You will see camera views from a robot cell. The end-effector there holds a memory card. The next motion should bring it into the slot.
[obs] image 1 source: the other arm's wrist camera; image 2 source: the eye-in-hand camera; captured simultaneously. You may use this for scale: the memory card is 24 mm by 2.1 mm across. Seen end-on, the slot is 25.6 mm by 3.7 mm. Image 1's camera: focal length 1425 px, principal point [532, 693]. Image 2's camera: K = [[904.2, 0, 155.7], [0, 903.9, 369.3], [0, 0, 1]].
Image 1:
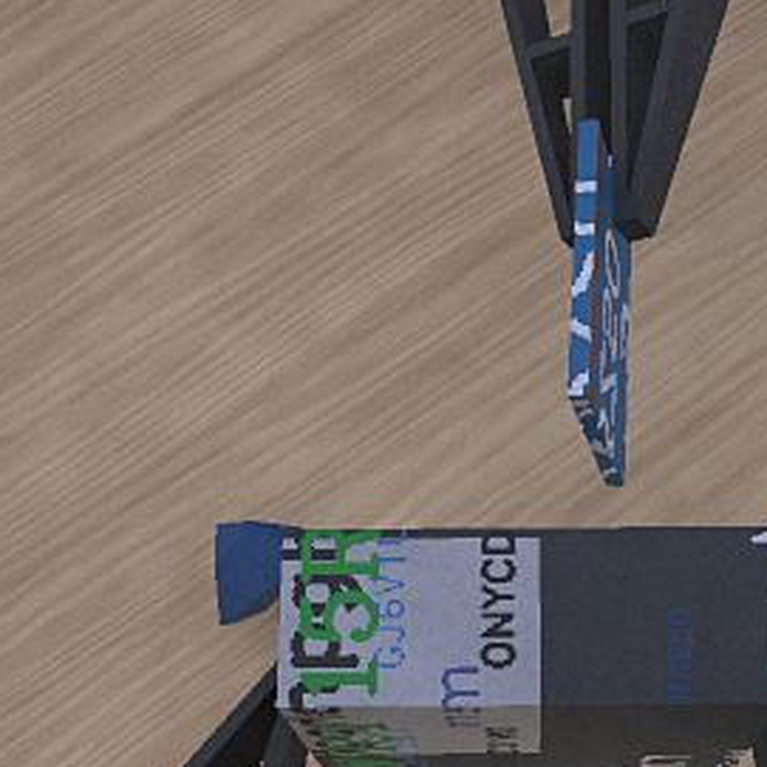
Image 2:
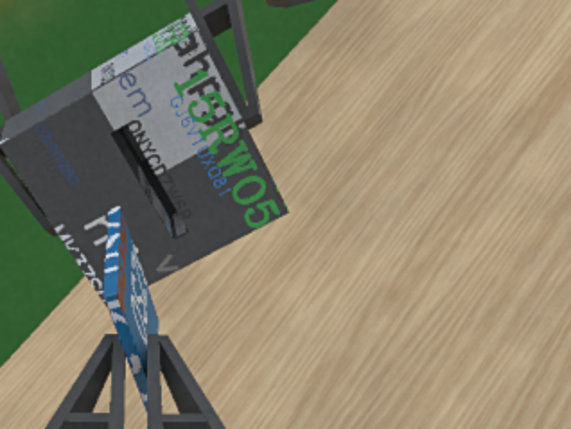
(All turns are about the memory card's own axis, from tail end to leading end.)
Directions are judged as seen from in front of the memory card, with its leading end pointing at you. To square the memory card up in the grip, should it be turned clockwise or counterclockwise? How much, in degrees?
17.3 degrees counterclockwise
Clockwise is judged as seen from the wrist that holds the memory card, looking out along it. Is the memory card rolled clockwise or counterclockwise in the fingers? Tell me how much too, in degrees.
17.3 degrees counterclockwise
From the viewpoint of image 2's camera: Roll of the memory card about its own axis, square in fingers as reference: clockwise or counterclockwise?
counterclockwise
